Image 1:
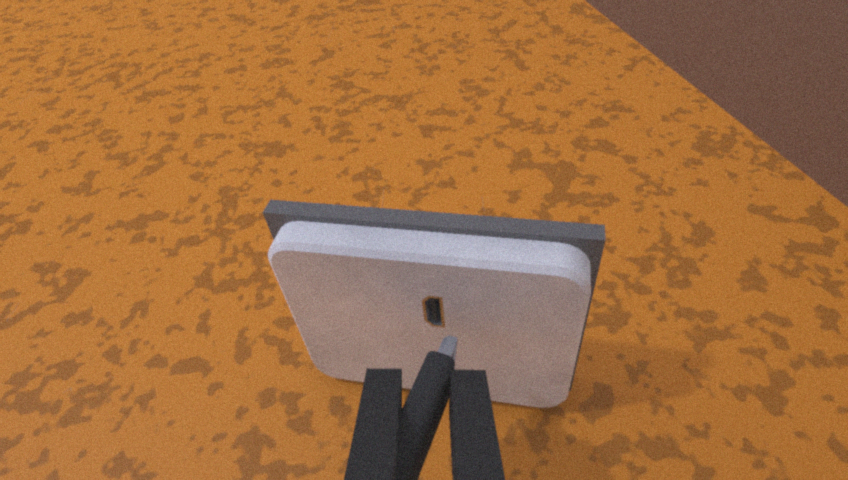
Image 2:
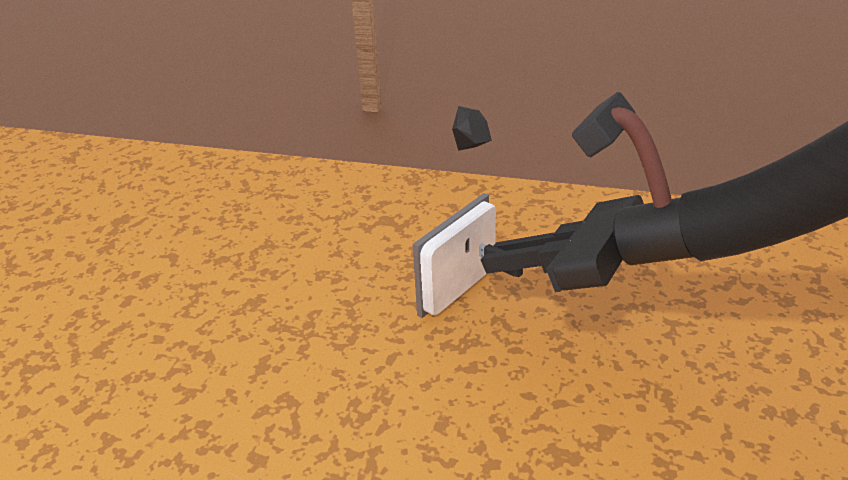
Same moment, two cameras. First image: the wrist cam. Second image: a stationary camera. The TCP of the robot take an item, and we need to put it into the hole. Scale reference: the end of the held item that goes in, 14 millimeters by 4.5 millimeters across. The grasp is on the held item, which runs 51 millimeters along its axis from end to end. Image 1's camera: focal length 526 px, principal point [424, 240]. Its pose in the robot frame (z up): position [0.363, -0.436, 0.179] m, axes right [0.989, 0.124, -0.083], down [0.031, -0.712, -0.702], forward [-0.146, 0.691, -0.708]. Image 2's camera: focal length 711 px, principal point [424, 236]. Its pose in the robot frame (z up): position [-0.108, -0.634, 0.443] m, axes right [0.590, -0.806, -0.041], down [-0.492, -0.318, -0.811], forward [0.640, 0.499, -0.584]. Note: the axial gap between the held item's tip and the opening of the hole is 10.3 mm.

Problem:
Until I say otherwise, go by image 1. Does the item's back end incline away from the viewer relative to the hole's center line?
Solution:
no
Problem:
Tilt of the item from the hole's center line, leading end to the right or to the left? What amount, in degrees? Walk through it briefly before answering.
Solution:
Leading end at [449, 349]
30 mm back along its center line: [415, 431]
If it were straight, that would be at [431, 442]
The difference has a component of 18.0 px to the left
At about 3.66 px/mm, that's 18.0 / 3.66 = 4.9 mm
Its back end leans asin(4.9 / 30) = 9° that way, so its leading end points to the right
Answer: 9° right
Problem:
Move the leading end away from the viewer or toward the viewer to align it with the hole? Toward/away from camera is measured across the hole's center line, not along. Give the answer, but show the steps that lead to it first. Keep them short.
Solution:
Image 1: leading end at [449, 349], hole at [433, 311]
Image 2: leading end at [480, 250], hole at [467, 245]
Let g be the gap along the axis, d the offset away from image 1's camera, and s the offset to the right in image 1
s ≈ 7.5 mm
In image 1 it looks 10.4 mm out along the axis: 0.81 g + 0.58 d - 0.02 s = 10.4
In image 2 it looks -1.1 mm across the axis (down is positive): 0.84 d - 0.54 s = -1.1
Solving: g = 10.5 mm, d = 3.5 mm
Answer: toward
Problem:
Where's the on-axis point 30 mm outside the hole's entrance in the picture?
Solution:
[413, 395]
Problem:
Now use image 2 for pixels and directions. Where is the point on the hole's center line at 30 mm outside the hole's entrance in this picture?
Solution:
[493, 257]
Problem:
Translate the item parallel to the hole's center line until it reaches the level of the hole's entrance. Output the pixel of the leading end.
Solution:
[471, 246]
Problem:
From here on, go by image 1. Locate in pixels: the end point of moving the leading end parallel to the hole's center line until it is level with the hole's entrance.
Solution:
[454, 323]
